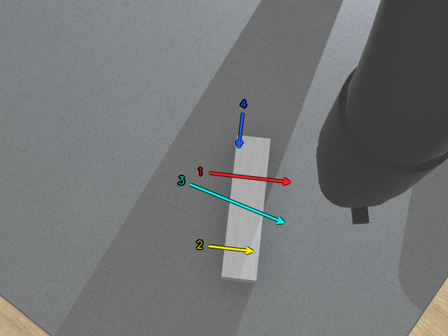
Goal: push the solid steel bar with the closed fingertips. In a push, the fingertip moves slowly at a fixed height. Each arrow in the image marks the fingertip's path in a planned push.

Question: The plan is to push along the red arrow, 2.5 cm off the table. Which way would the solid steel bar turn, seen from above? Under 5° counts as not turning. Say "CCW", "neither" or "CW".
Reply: CW
